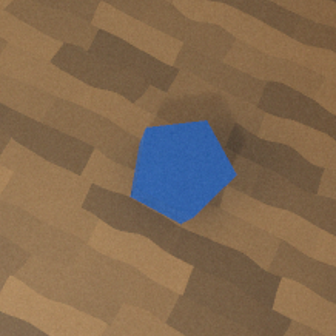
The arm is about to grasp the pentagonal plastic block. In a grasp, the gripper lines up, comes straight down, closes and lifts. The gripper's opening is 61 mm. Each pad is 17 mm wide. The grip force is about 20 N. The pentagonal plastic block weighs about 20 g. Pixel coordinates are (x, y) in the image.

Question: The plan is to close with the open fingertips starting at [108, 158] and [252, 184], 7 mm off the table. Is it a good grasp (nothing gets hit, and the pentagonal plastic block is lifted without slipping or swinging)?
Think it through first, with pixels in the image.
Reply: Way in: clear.
The fingers overlap it by 15 mm from their tips.
Width at the pads: 37 mm
Once gripped, the pads press on it head-on.
Weight: about 20 g
Center of mass: [177, 171], 2 mm horizontally from the middle of where it's gripped
The pads can hold that.
Answer: Yes
